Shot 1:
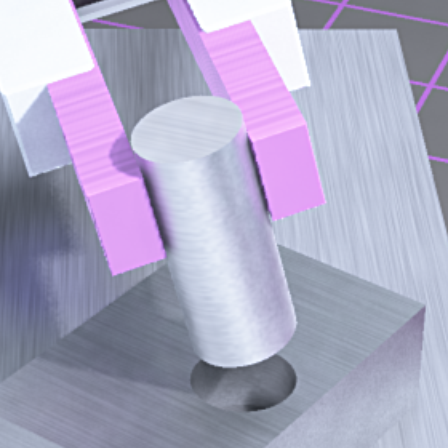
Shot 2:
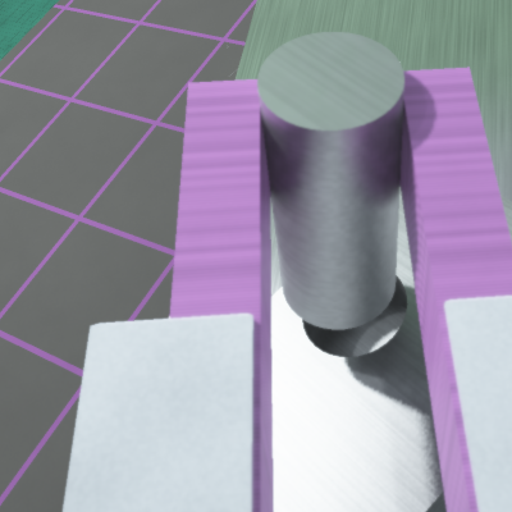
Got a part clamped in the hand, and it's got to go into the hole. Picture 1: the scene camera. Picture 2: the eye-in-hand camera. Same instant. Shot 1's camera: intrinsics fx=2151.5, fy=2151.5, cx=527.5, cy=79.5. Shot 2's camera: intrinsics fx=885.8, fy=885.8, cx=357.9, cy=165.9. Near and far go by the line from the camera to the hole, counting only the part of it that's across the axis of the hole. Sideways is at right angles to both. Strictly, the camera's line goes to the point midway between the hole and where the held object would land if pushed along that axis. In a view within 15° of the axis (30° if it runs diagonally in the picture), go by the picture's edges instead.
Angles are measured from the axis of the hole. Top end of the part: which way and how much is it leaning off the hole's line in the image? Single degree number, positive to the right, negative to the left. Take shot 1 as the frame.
-14°

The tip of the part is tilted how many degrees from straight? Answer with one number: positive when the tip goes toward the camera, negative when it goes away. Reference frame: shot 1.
-4°

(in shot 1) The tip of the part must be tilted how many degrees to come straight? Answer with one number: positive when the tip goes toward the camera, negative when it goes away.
+4°

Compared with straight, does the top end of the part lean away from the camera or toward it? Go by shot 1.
toward

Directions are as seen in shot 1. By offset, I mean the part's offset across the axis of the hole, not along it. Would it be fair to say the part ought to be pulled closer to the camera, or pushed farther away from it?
pulled

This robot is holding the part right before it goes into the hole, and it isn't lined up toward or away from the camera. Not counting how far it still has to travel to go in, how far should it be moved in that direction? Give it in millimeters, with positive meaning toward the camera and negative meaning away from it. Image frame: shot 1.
+1.0 mm
